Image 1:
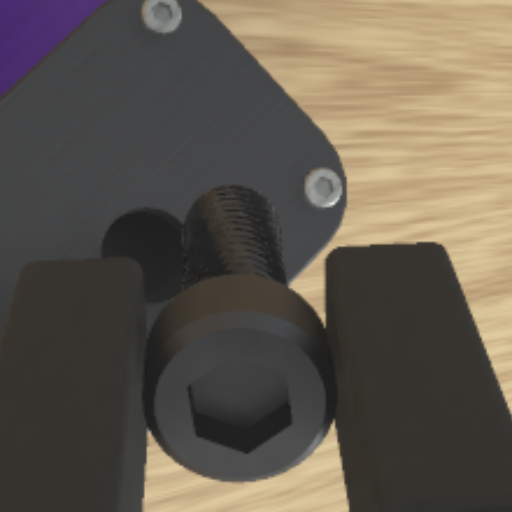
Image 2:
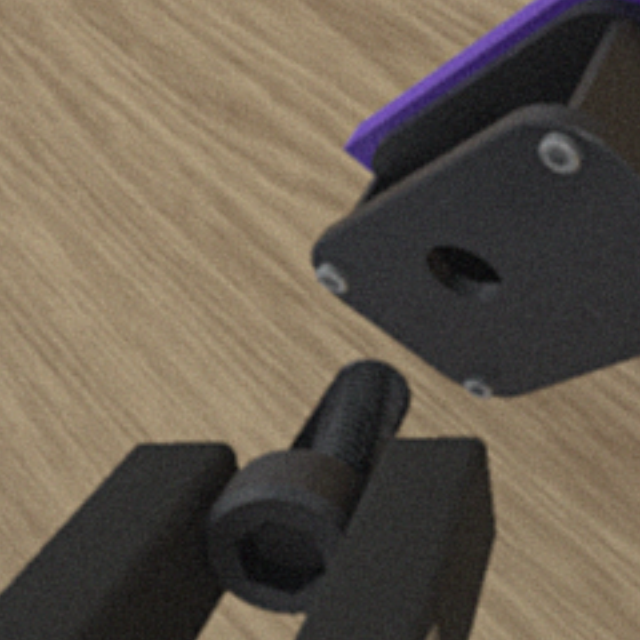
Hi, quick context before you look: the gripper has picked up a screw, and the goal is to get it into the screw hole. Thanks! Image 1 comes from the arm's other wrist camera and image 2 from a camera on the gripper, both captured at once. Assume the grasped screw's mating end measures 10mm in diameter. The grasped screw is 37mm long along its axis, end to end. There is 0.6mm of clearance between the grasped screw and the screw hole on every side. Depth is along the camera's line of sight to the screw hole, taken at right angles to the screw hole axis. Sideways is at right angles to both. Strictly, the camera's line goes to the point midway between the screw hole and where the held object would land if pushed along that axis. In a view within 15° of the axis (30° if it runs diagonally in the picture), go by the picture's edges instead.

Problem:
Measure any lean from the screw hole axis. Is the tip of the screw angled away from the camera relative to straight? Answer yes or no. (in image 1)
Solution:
yes
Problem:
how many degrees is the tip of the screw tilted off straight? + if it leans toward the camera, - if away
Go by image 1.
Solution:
-29°
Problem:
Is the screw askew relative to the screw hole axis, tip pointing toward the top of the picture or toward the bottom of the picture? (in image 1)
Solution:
up
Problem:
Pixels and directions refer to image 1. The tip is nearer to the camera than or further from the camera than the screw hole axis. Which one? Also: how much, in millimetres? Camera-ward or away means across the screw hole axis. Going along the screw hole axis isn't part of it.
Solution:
further, 2.9 mm
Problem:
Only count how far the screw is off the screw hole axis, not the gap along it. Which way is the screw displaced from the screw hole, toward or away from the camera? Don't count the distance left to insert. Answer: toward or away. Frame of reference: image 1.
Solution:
away
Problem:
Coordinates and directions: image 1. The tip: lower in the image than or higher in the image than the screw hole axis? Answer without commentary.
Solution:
lower
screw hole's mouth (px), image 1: [148, 255]
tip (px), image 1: [231, 228]
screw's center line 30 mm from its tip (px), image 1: [238, 363]
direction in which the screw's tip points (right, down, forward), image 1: [-0.02, -0.43, 0.90]
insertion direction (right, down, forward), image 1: [-0.29, 0.09, 0.95]
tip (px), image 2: [373, 391]
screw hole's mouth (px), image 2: [464, 273]
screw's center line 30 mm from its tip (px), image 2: [303, 517]
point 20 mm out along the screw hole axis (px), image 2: [403, 388]
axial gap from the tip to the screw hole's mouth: 21.6 mm
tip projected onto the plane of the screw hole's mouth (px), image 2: [441, 267]
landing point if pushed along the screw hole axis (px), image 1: [177, 257]
